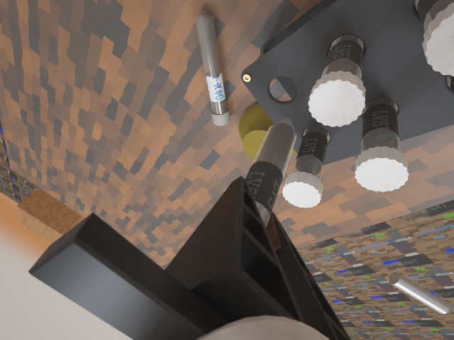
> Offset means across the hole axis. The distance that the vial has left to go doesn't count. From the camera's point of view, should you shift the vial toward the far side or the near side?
The near side

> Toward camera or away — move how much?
9.5 mm toward the camera.

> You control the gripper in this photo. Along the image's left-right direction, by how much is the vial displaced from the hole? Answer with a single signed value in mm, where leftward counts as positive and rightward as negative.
-11.8 mm
